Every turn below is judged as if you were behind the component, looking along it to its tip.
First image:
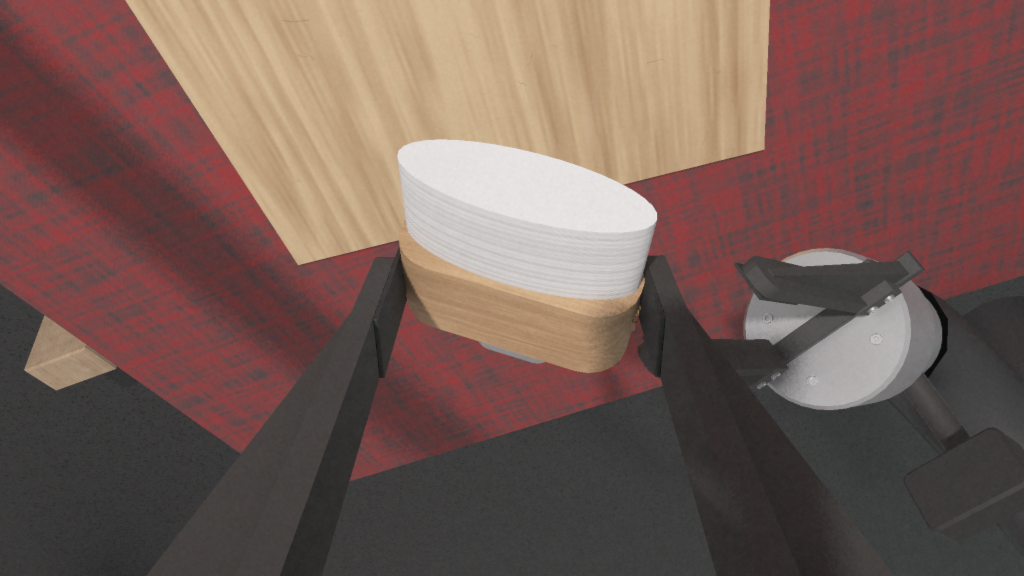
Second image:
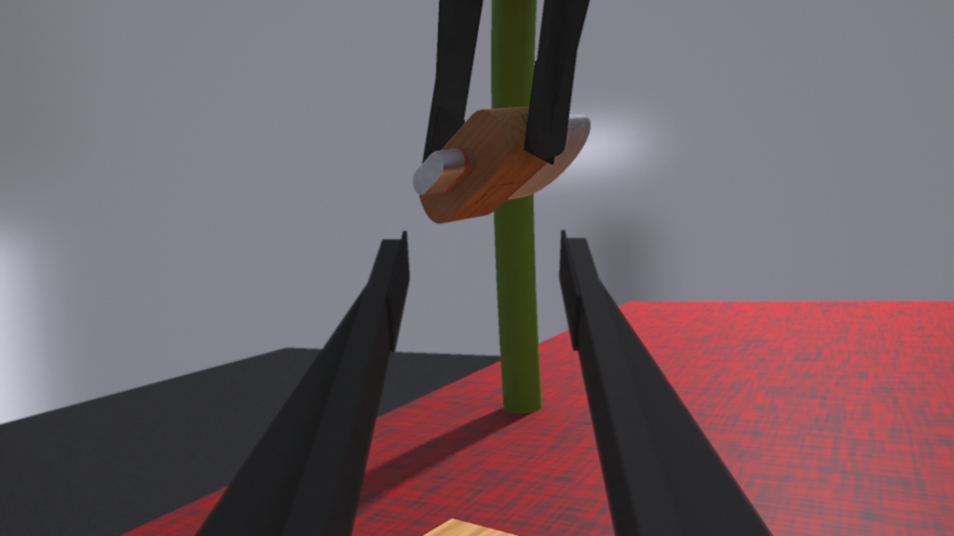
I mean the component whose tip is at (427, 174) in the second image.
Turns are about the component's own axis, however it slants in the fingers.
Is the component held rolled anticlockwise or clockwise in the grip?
Clockwise
